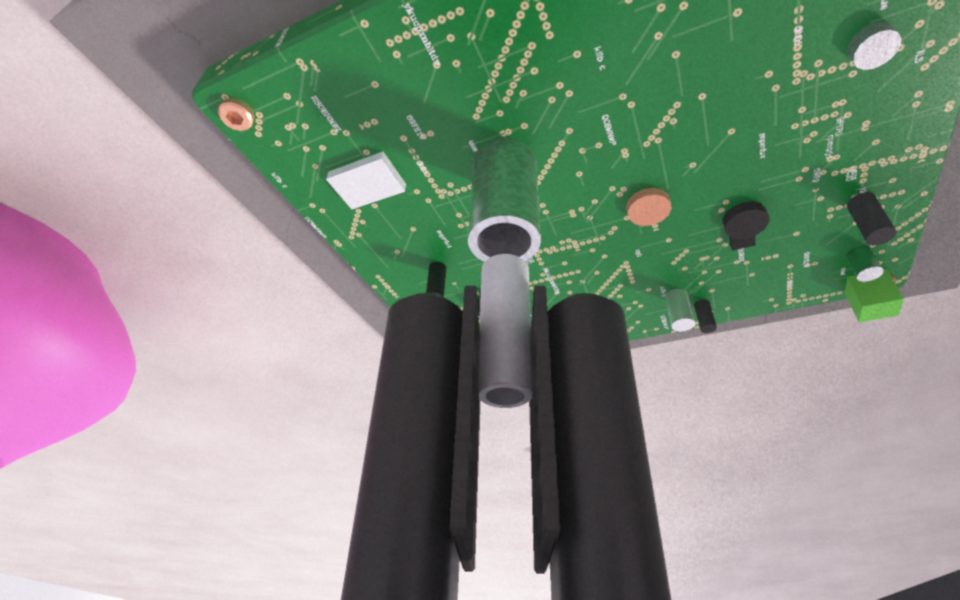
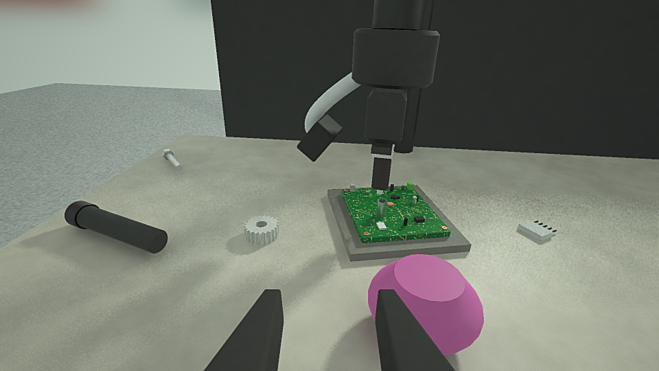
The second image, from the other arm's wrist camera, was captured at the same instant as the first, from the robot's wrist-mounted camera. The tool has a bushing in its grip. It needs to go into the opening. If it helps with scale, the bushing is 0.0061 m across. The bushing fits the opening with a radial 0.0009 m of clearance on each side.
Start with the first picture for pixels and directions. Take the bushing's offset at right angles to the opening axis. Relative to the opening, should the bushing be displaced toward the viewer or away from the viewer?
Away from the viewer
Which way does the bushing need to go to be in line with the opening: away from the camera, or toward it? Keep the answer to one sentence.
It needs to go away from the camera.
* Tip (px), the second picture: (379, 193)
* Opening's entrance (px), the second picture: (382, 200)
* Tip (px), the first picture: (505, 269)
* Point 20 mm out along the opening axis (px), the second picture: (384, 183)
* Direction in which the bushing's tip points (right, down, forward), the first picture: [0.03, -0.80, 0.60]
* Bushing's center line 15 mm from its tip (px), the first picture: (504, 371)
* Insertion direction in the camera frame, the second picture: [-0.03, 0.90, 0.44]
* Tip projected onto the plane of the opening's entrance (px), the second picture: (378, 200)
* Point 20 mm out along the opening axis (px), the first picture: (503, 362)
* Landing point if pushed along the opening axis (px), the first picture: (505, 224)
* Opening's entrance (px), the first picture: (504, 242)
